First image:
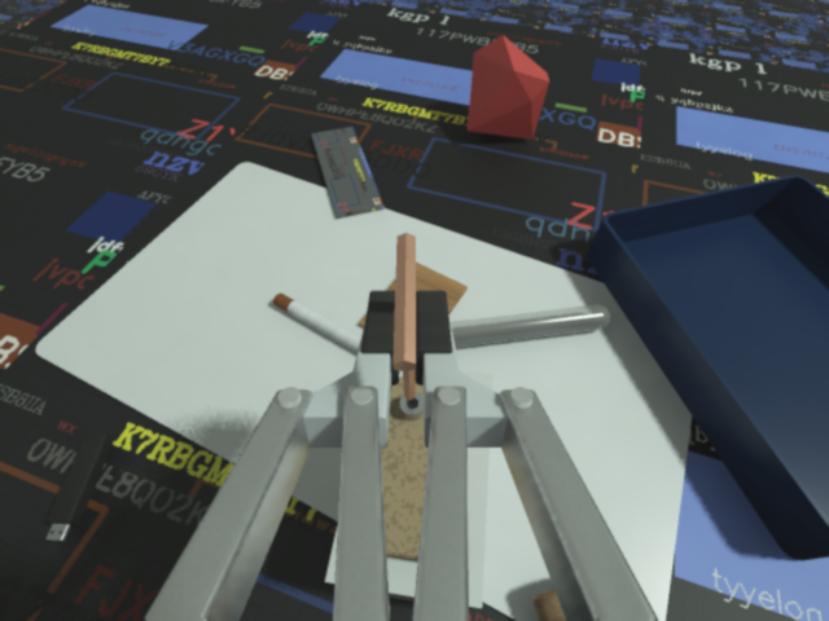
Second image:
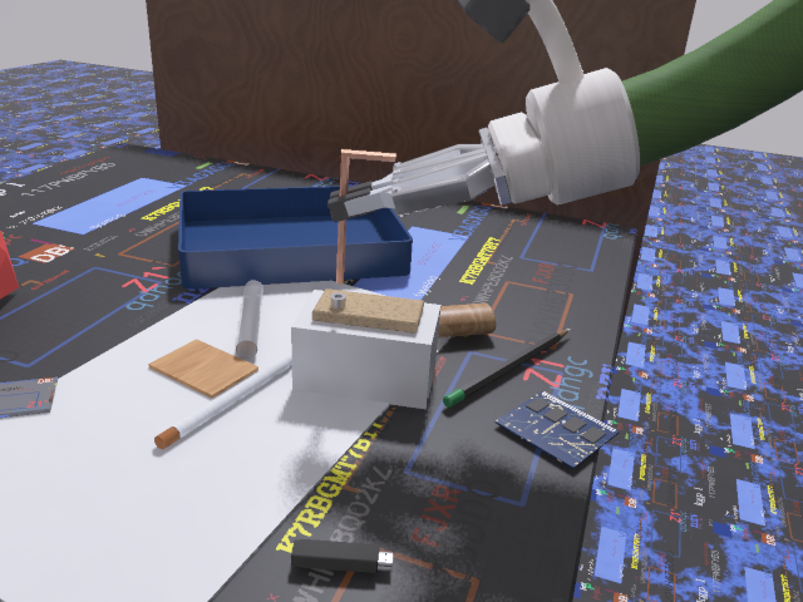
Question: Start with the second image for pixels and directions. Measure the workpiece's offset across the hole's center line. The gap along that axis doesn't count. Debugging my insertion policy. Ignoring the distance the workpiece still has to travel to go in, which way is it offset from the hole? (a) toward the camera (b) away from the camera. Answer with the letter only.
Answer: a
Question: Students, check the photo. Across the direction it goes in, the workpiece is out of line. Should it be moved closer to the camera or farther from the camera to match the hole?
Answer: Farther
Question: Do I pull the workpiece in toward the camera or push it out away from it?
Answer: Push it out away from the camera, 1.0 mm.
